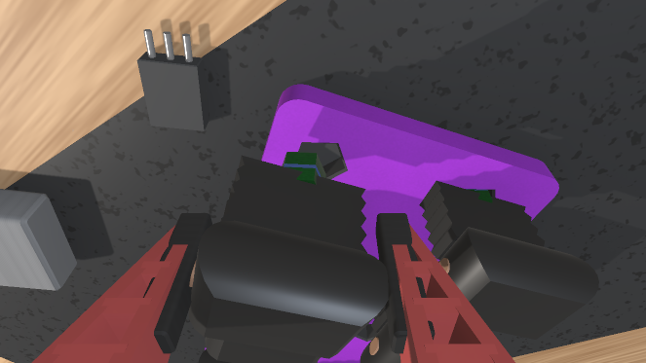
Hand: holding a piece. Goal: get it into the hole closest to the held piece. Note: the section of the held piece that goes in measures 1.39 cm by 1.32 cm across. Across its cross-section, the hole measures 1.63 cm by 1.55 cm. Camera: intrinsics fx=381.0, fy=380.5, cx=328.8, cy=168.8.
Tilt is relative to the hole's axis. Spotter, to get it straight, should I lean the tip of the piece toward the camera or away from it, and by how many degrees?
Away from the camera, 6°

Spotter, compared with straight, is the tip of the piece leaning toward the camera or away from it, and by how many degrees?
Toward the camera, 6°

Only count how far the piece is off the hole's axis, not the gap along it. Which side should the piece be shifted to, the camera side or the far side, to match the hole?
The far side, 4.2 mm.

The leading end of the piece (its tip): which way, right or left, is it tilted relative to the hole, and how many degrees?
Right, 2°

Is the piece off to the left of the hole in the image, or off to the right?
It's off to the left.

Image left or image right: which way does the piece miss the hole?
Image left

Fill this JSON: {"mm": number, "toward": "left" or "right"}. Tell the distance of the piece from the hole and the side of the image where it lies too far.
{"mm": 5.1, "toward": "left"}
